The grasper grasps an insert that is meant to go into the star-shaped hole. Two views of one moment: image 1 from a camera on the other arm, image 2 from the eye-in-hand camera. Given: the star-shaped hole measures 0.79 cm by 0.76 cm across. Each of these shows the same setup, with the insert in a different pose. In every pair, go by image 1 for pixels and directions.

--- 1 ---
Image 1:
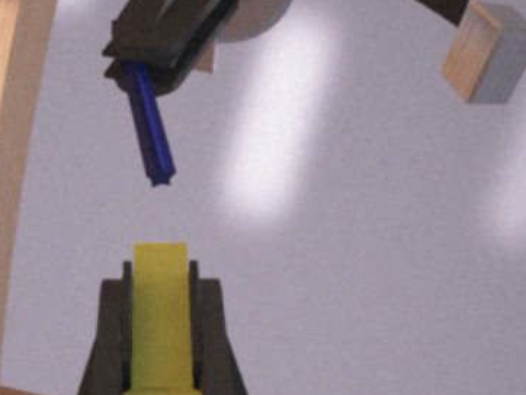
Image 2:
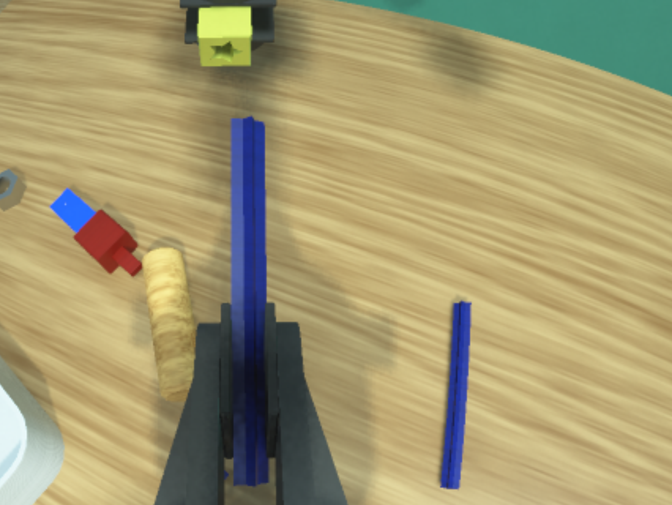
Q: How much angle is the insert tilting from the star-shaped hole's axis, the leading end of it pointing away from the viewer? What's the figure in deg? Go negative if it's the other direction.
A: 0
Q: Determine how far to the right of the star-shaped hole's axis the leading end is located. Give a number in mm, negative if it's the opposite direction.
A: +0.4
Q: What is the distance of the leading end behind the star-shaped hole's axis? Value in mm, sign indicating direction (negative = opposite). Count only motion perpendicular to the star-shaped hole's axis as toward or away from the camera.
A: -4.7
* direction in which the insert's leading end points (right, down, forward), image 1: [0.19, 0.85, -0.50]

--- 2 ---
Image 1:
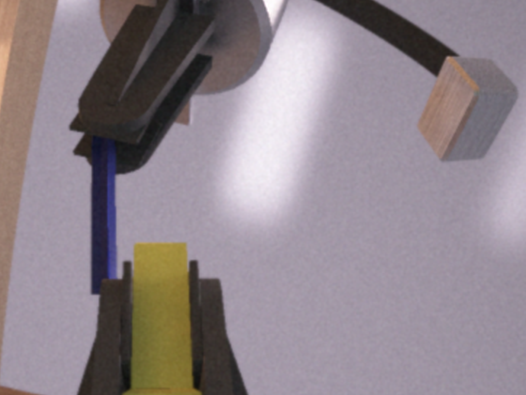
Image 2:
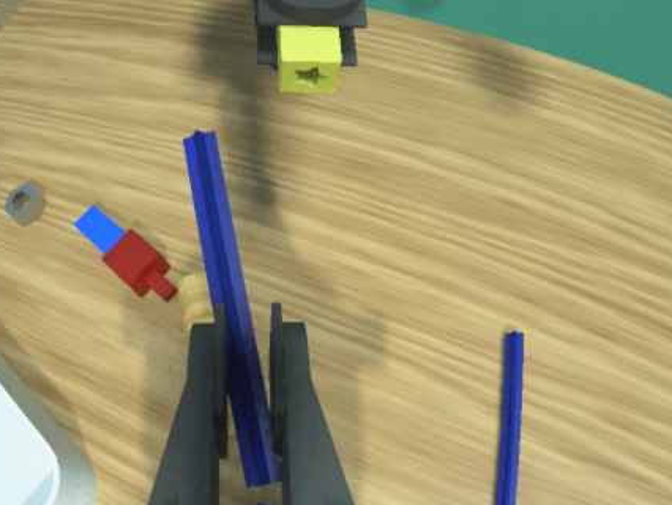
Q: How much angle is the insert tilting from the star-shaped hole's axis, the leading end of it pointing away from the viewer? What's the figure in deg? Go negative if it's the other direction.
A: +10
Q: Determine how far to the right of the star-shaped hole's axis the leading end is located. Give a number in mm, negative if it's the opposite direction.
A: -13.8
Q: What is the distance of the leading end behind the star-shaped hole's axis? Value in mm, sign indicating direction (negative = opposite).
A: +24.0
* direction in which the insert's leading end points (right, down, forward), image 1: [0.06, 0.94, -0.35]

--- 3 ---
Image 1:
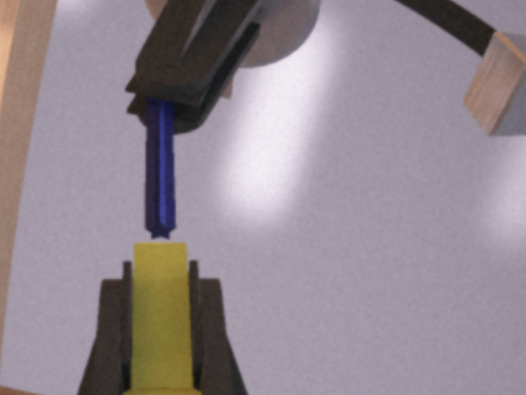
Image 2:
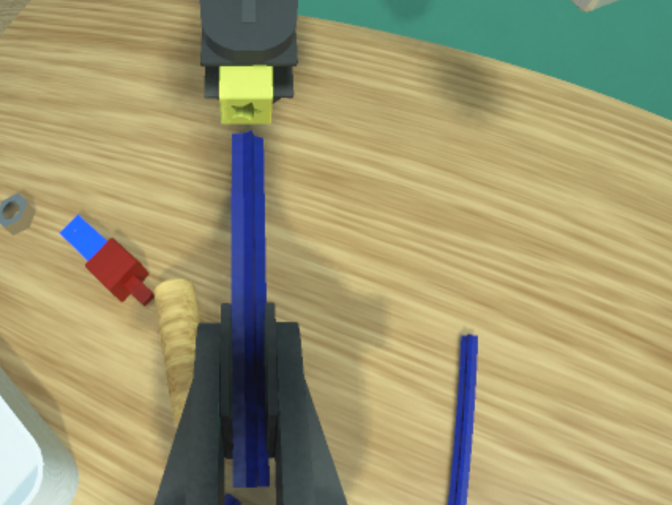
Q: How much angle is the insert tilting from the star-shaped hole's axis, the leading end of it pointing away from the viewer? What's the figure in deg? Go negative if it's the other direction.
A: 0
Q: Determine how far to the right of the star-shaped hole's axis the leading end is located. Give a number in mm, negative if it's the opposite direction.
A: 0.0
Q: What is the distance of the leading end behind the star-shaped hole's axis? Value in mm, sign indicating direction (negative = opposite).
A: 0.0
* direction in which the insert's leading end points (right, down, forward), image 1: [0.02, 0.86, -0.51]

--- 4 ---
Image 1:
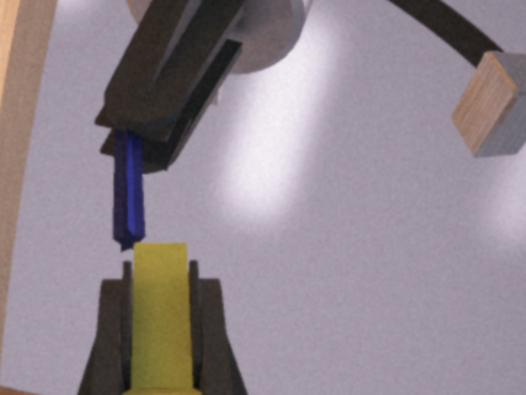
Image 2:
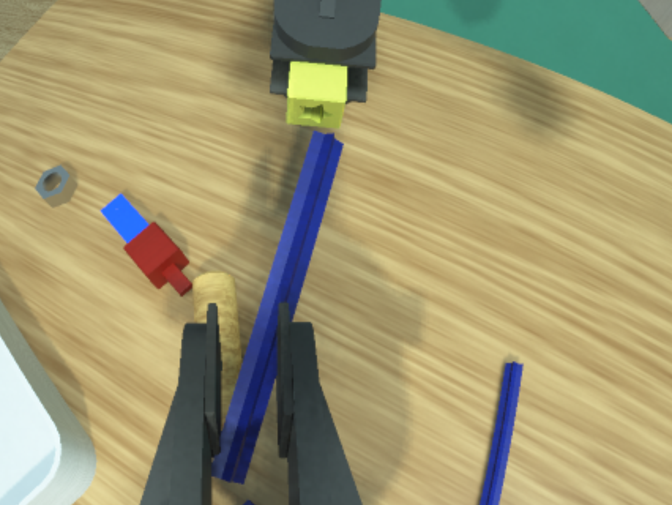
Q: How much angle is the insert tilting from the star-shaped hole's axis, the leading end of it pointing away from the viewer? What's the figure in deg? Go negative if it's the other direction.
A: -11
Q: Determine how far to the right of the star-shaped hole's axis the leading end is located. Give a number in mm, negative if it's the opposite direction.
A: -7.0
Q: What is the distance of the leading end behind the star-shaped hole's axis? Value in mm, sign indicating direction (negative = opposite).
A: -3.0
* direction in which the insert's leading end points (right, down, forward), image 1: [0.07, 0.74, -0.67]

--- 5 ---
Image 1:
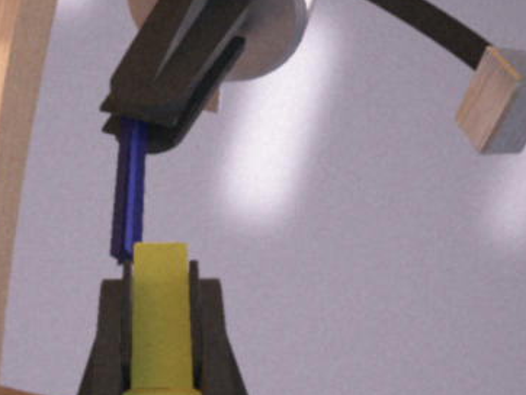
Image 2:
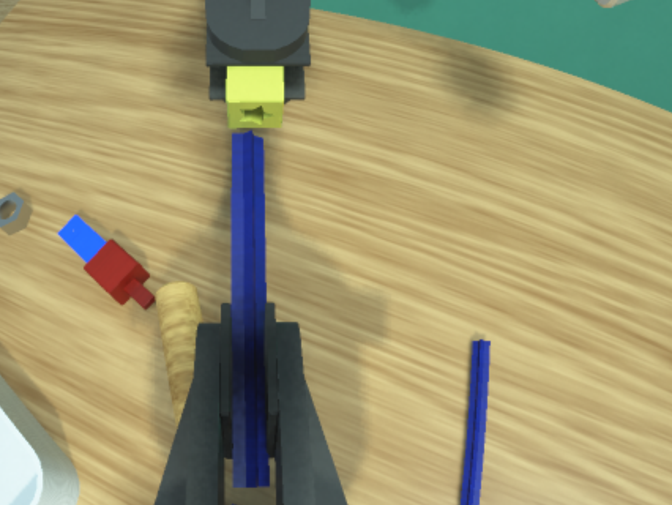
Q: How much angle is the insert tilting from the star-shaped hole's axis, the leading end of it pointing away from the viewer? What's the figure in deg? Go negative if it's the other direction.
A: 0
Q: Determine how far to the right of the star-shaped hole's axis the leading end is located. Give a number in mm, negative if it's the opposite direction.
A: -7.9
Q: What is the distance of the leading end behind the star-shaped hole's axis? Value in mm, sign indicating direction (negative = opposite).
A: +2.2
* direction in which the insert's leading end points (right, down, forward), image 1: [0.00, 0.86, -0.51]
